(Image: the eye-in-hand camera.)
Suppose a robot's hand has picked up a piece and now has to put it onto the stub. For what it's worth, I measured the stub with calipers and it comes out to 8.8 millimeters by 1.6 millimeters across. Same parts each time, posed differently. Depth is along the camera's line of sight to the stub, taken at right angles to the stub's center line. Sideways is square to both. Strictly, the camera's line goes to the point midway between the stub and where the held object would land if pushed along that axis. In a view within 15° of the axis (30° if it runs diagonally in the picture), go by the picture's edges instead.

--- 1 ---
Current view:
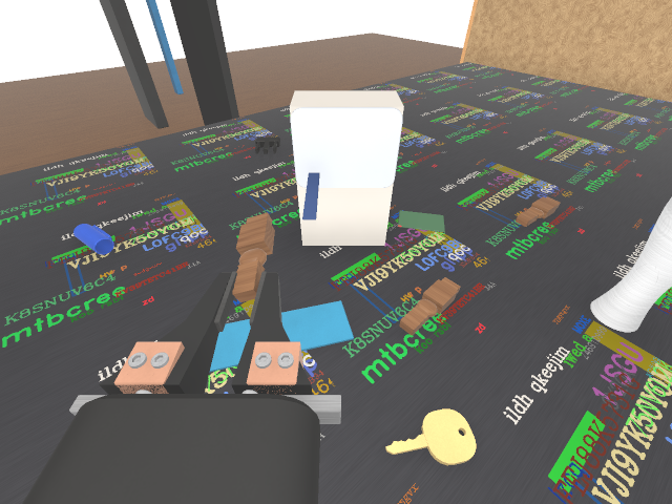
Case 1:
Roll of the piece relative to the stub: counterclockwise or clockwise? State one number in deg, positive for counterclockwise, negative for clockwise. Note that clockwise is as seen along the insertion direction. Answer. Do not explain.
17
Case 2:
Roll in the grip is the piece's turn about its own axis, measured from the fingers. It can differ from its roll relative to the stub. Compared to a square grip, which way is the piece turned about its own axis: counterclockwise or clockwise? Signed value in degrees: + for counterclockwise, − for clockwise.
17
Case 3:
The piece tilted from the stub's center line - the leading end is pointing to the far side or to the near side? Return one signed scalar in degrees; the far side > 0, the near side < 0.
-2
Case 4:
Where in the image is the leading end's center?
(259, 219)
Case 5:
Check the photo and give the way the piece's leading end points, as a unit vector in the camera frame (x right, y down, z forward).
[-0.06, -0.71, 0.71]
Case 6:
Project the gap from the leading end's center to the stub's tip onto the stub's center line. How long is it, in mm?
0.7 mm

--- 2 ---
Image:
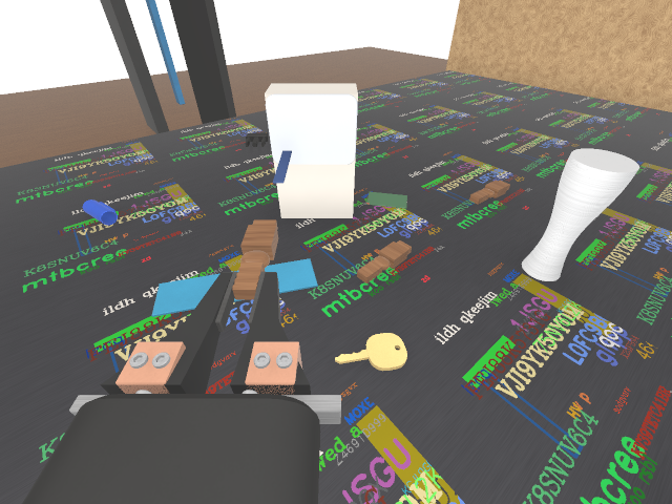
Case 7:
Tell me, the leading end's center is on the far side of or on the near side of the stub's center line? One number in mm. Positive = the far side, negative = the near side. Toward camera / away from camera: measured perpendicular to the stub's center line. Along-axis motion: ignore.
0.0
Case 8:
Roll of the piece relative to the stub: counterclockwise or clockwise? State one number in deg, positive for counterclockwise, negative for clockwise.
0
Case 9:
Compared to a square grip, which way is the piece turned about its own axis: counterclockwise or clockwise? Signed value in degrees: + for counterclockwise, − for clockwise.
0
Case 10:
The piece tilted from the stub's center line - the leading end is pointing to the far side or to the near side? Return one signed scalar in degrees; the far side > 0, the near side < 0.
0
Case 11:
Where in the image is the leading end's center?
(266, 224)
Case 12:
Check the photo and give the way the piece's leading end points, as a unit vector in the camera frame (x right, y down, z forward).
[0.00, -0.65, 0.76]
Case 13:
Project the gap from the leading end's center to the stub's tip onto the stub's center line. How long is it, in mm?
56.2 mm
